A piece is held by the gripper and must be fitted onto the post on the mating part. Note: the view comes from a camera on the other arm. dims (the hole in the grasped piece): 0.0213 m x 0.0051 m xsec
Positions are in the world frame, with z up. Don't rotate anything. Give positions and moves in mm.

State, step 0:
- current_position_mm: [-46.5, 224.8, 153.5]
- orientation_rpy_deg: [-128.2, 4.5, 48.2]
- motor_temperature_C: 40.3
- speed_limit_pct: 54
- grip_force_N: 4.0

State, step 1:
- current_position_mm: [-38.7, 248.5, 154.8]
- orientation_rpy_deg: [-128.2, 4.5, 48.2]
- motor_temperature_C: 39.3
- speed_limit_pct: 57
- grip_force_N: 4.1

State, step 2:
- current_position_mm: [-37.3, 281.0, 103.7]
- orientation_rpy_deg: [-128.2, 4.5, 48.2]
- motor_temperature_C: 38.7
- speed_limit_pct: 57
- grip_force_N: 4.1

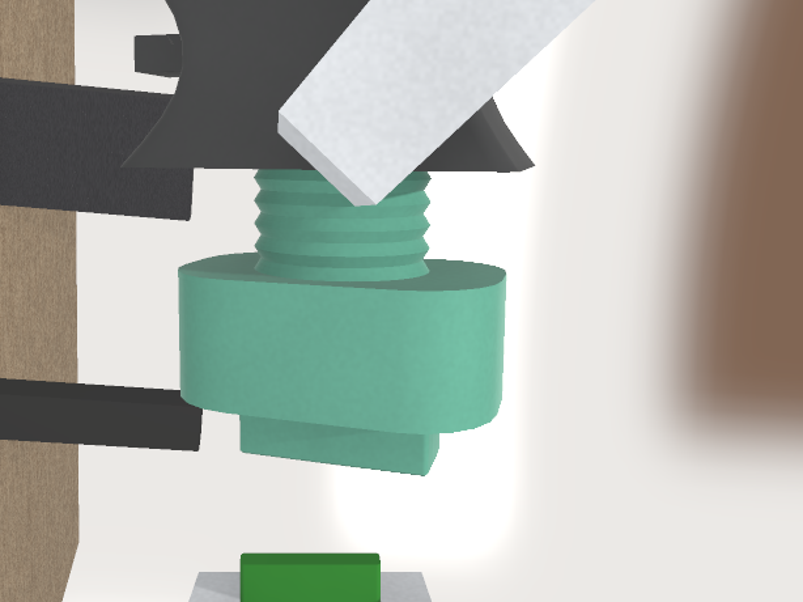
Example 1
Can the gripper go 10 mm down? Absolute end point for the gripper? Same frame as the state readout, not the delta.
[-37.3, 281.0, 93.7]
